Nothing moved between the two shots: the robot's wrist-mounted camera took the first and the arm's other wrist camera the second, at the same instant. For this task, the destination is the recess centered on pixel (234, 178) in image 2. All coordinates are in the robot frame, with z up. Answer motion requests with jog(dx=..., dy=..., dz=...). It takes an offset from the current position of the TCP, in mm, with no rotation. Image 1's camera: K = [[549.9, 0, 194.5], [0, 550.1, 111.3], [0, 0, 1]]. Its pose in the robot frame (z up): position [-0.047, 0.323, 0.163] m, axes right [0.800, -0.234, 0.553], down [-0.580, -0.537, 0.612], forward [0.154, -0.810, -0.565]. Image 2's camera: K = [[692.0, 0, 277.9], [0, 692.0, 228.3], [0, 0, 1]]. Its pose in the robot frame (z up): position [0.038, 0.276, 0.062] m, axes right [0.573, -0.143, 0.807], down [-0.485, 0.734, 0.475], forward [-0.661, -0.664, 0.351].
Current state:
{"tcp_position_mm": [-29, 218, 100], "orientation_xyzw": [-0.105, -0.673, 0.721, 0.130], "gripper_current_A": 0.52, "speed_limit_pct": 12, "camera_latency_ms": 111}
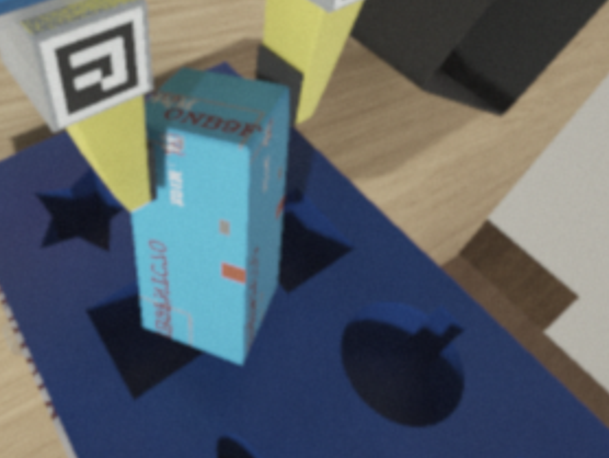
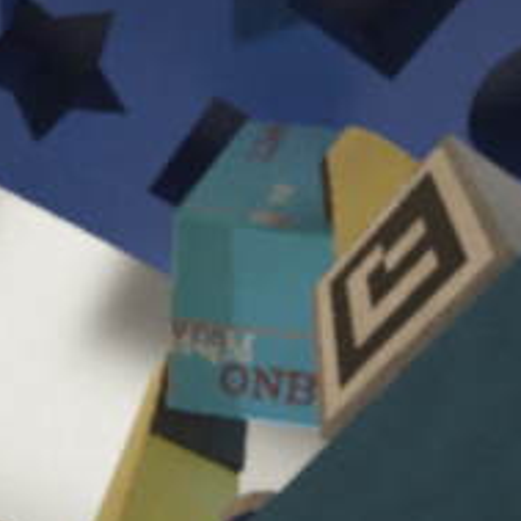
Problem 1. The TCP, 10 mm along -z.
jog(dx=0, dy=0, dz=-10)
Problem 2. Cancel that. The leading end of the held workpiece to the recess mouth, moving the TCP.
jog(dx=-17, dy=-10, dz=-10)
